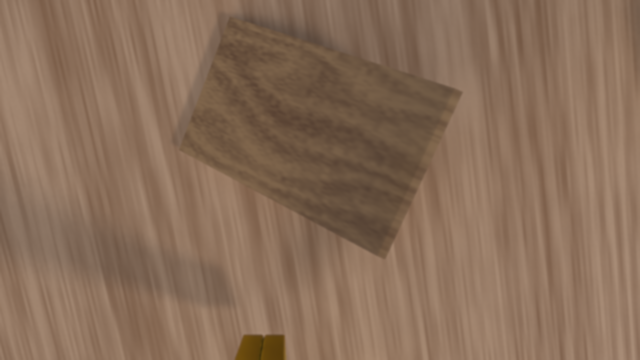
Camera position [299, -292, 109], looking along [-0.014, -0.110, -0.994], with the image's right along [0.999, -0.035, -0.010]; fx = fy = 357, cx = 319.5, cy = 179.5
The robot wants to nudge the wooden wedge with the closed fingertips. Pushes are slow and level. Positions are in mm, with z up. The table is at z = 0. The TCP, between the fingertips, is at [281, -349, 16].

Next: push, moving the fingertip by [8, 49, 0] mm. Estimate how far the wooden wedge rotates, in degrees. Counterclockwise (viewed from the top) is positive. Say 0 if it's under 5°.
-10
